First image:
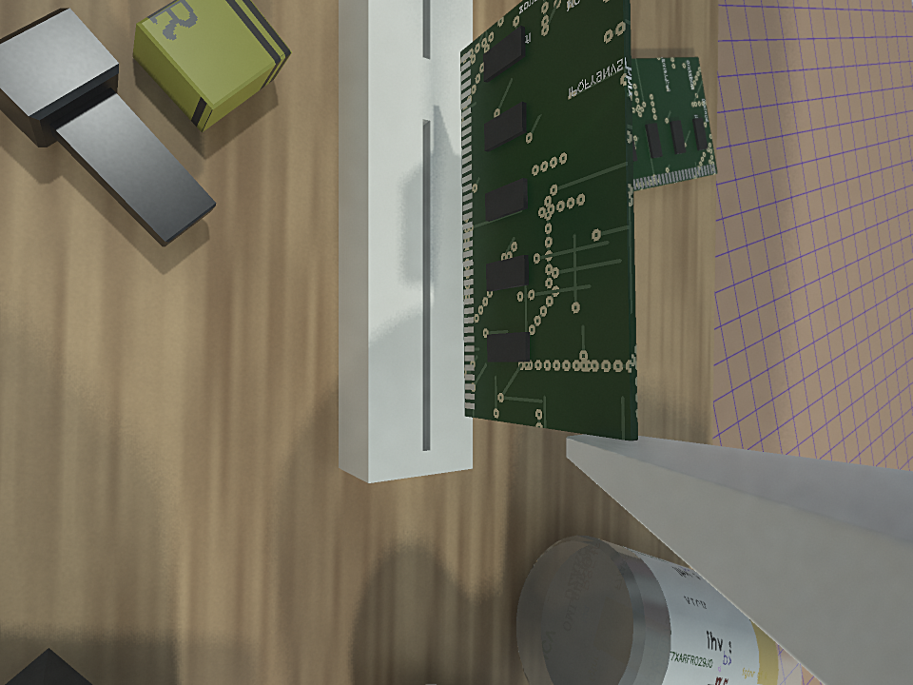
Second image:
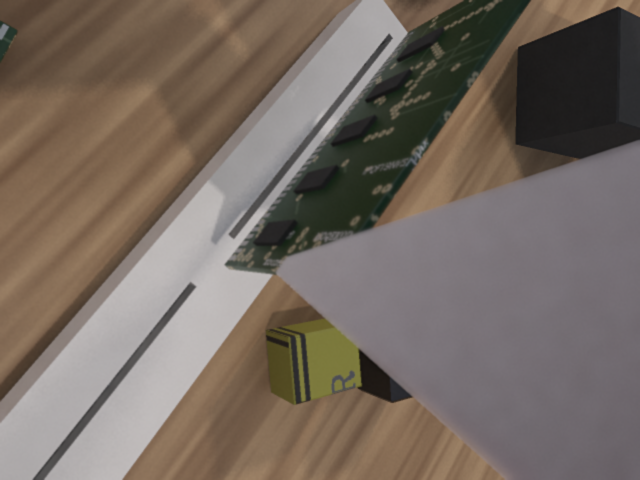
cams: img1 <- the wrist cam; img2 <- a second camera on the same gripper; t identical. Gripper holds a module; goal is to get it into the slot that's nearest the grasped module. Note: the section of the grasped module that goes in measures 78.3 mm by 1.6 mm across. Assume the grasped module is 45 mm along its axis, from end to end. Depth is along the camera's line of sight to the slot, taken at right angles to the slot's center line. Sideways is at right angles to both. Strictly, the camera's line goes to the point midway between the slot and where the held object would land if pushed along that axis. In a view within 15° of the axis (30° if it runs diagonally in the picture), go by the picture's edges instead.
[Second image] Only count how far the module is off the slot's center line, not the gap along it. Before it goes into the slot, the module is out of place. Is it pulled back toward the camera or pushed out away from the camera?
Pulled back
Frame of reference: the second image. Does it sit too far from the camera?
No.
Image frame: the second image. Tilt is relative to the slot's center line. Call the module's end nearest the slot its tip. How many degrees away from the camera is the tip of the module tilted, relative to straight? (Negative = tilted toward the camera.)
2°
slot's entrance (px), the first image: [426, 285]
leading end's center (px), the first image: [465, 233]
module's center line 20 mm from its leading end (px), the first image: [524, 213]
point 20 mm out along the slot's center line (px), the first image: [473, 276]
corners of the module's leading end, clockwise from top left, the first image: [459, 60], [466, 62], [470, 407], [464, 408]
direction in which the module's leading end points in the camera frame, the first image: [-0.55, 0.02, 0.83]
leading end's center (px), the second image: [327, 139]
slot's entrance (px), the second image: [318, 126]
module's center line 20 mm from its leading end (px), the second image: [376, 121]
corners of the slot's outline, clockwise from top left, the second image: [386, 36], [390, 41], [237, 235], [231, 230]
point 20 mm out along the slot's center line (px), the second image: [361, 109]
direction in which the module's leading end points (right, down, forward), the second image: [-0.49, 0.01, 0.87]
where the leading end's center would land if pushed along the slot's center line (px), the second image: [296, 150]
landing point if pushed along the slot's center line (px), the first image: [429, 244]
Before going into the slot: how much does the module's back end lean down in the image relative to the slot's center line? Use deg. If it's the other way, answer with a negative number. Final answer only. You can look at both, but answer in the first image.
-1
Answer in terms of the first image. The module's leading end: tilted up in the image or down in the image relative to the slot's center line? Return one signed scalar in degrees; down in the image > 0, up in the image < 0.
1
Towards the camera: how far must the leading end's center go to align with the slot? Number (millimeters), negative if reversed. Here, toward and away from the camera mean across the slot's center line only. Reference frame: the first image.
3
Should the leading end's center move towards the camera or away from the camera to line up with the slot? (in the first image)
towards
